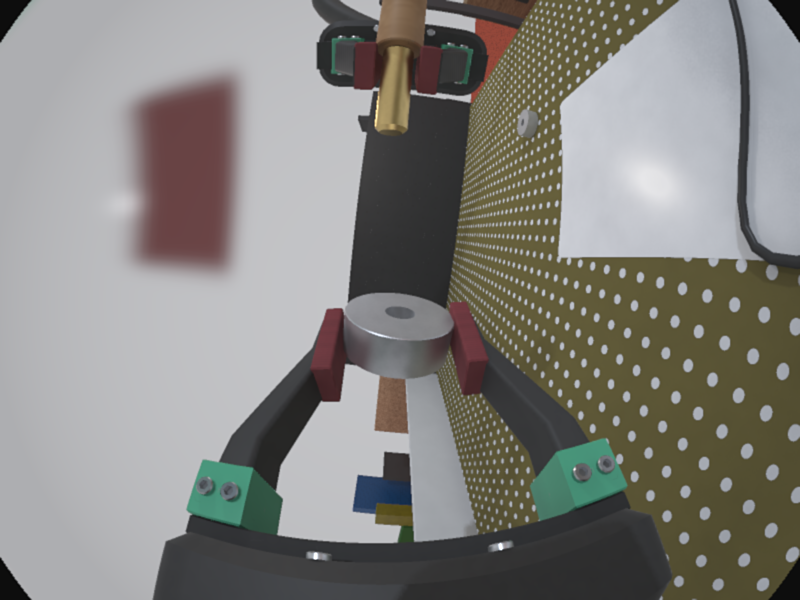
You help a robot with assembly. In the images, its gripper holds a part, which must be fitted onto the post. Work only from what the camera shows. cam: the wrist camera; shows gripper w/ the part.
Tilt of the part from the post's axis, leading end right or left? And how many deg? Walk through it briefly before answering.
Leading end at (400, 312)
10 mm back along its center line: (397, 333)
If it were straight, that would be at (398, 334)
The difference has a component of 1.1 px left
At about 2.36 px/mm, that's 1.1 / 2.36 = 0.5 mm
Its rear end leans asin(0.5 / 10) = 3° that way, so its leading end points right
So: right, 3°
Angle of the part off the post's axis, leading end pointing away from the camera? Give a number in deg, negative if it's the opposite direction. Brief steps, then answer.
If it were straight, the part would be seen about 108° from end-on
It's seen about 113° from end-on
Its rear end leans 113 - 108 = 5° farther from the camera, so its leading end points closer to the camera
So: -5
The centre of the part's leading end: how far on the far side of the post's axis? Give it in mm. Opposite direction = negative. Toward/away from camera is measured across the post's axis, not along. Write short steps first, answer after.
Leading end at (400, 312), post at (390, 132)
Gap along the axis ≈ 69.8 mm
Pushed straight on, it lands at (414, 139)
Its miss has a component of 5.1 px farther from the camera
Scale that way ≈ 0.69 px/mm
Offset = 5.1 / 0.69 = 7.4 mm
So: 7.4
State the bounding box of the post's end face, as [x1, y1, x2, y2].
[379, 129, 402, 135]
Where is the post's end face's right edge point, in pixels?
(402, 133)
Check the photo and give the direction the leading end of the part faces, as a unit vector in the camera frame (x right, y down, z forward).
[0.13, -0.92, -0.36]
